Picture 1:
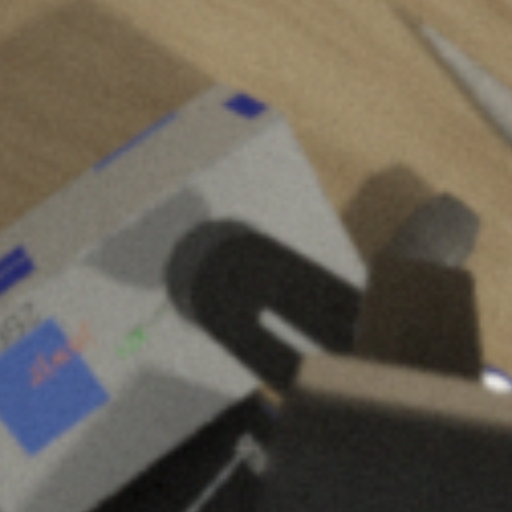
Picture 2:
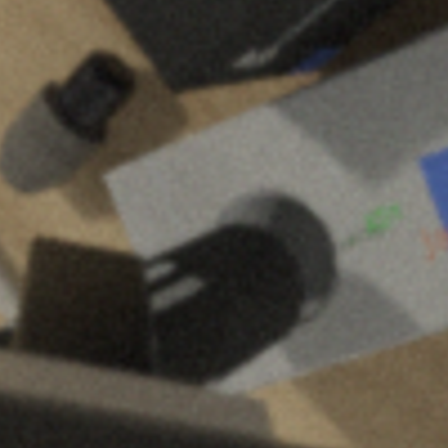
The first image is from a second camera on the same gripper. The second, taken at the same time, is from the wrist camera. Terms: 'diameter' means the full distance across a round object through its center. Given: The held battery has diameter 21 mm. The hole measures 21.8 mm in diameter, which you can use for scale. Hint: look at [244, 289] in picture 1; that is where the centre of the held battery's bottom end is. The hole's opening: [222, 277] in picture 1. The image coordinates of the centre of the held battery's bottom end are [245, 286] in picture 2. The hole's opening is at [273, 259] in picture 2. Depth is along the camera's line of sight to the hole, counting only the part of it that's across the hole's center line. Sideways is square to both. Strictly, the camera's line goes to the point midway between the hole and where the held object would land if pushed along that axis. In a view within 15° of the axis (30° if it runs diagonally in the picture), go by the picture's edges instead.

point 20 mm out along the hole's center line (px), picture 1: [263, 314]
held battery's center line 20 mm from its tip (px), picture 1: [293, 323]
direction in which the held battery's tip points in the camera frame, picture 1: [-0.50, -0.33, 0.80]
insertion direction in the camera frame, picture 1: [-0.47, -0.38, 0.80]
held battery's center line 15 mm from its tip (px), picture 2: [201, 310]
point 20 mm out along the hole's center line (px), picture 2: [224, 283]
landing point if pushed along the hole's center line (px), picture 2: [274, 271]
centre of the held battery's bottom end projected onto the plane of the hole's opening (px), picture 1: [220, 267]
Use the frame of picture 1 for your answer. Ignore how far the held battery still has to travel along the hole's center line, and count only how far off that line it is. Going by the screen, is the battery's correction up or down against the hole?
The correction is down on the screen.
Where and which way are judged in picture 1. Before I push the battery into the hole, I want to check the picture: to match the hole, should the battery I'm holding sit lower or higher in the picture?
lower
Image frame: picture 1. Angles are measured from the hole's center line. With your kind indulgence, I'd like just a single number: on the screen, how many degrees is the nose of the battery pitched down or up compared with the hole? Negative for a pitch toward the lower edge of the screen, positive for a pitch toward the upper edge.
-2°
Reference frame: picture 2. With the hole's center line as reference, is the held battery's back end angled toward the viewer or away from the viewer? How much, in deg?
3 degrees away
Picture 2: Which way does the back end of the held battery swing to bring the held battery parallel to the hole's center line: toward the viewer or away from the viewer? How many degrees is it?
3 degrees toward
